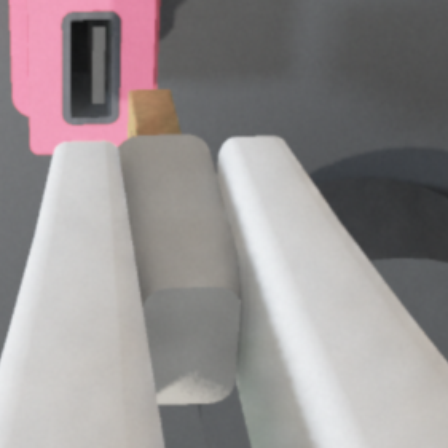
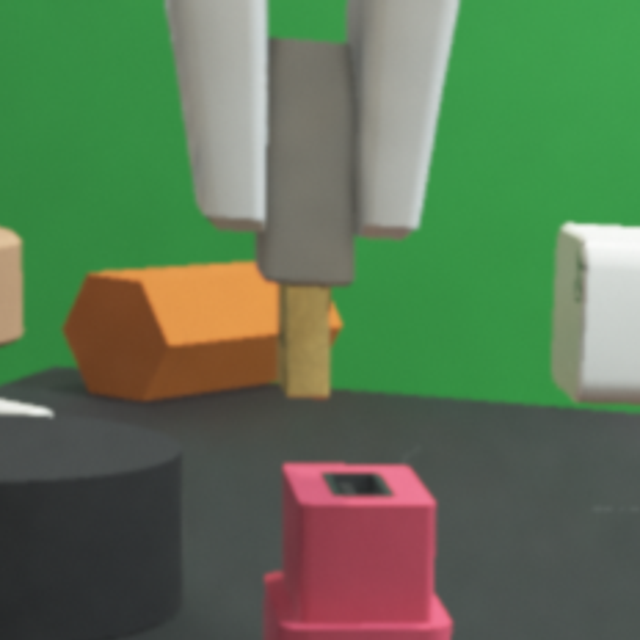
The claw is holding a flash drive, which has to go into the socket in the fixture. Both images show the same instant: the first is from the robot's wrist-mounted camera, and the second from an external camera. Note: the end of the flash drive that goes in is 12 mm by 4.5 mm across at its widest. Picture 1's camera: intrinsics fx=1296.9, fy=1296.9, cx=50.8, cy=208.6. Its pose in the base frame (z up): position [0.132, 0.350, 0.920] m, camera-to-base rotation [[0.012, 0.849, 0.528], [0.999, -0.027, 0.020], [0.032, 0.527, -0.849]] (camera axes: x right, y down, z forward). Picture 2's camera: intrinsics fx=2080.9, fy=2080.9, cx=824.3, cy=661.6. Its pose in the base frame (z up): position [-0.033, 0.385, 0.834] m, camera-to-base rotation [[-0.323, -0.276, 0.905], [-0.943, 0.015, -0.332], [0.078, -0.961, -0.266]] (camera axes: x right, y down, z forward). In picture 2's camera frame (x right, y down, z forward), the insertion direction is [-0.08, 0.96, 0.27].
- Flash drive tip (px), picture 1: (148, 138)
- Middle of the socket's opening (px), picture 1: (91, 69)
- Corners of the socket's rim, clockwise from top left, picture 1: (69, 19), (113, 18), (111, 117), (70, 118)
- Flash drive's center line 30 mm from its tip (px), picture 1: (180, 300)
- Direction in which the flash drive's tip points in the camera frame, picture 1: [-0.03, -0.53, 0.85]
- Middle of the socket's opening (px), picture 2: (357, 484)
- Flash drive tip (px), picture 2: (302, 389)
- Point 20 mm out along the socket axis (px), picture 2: (360, 301)
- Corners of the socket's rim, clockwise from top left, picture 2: (329, 473), (372, 473), (386, 495), (341, 495)
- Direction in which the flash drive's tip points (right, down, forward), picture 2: [-0.08, 0.96, 0.27]
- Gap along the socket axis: 9.7 mm
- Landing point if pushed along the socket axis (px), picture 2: (301, 477)
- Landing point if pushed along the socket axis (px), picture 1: (140, 97)

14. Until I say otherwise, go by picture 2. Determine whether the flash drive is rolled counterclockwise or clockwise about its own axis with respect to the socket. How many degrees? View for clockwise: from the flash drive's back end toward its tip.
0°

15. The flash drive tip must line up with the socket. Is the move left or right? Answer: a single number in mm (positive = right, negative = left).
6.0

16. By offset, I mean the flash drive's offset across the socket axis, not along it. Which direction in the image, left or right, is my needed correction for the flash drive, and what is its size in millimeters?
Right, 6.0 mm

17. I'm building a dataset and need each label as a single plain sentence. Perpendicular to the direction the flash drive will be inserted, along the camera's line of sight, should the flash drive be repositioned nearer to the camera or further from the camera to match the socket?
It should be repositioned nearer to the camera.
